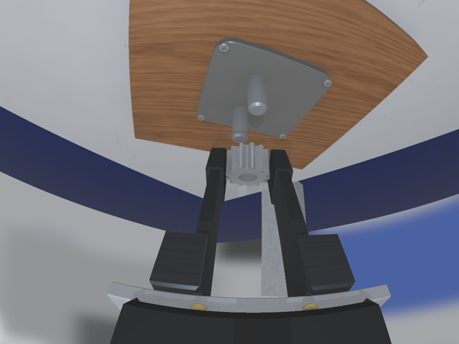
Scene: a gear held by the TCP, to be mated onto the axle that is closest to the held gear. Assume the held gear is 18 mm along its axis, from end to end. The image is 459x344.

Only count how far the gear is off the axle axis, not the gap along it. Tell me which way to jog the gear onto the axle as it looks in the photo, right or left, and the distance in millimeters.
Left, 6.0 millimeters

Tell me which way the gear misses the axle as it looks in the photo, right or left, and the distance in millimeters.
Right, 6.0 millimeters

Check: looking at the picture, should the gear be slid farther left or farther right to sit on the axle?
Farther left
